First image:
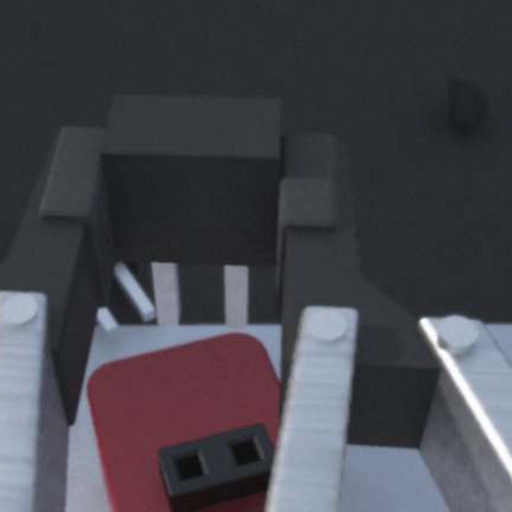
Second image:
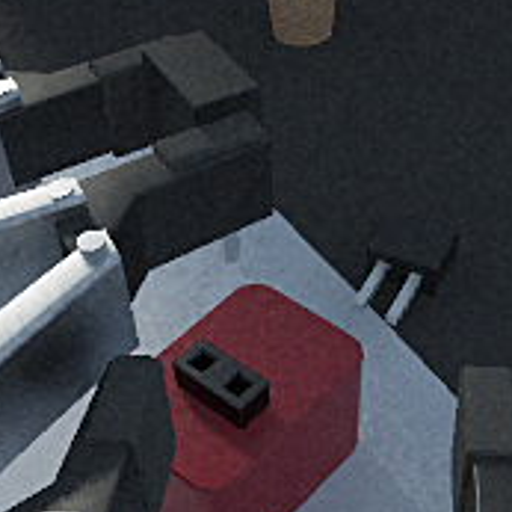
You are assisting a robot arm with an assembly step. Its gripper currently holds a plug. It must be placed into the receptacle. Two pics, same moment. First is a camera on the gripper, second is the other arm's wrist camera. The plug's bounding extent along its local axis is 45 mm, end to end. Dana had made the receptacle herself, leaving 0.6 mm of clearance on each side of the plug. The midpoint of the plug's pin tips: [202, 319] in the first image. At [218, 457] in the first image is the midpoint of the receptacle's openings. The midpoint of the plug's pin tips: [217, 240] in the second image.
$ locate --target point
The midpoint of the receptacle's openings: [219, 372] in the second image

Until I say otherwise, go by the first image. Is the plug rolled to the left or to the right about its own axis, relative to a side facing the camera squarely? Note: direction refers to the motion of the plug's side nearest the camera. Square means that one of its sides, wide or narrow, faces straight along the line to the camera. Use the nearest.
left
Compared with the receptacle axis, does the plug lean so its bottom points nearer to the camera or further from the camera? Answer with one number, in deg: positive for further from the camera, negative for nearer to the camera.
0.0
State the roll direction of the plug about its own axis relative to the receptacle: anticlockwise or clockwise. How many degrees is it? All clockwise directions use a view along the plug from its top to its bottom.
clockwise, 20.7 degrees
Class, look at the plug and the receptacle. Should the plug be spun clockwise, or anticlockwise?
anticlockwise
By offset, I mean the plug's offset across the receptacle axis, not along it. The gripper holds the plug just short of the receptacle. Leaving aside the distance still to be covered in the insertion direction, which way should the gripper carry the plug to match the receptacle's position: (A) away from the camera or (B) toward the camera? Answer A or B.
B
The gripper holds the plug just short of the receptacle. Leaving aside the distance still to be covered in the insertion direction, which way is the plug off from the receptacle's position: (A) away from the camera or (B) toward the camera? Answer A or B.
A
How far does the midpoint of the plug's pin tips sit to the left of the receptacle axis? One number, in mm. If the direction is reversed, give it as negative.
+2.2
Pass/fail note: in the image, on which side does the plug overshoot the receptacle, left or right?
Left
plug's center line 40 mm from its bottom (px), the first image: [194, 149]
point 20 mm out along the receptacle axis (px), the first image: [217, 403]
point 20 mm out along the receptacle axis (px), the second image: [212, 317]
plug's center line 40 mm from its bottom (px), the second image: [200, 86]
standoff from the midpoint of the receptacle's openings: 40.1 mm
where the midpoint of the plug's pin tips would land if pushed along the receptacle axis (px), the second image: [230, 358]
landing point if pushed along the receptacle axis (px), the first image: [207, 439]
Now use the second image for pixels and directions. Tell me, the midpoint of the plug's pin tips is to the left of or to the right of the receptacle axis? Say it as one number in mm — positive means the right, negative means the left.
+3.0
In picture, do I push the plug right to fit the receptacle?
No
